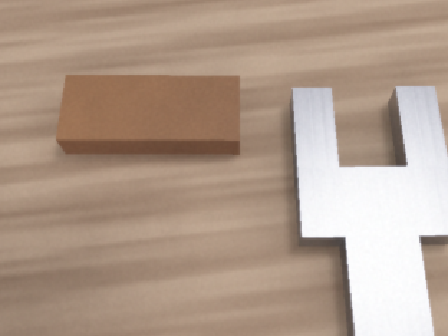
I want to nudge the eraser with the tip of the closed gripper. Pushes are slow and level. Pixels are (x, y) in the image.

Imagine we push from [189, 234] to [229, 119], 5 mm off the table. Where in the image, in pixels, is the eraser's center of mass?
[152, 114]

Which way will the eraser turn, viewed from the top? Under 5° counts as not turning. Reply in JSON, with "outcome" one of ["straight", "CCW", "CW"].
{"outcome": "CCW"}
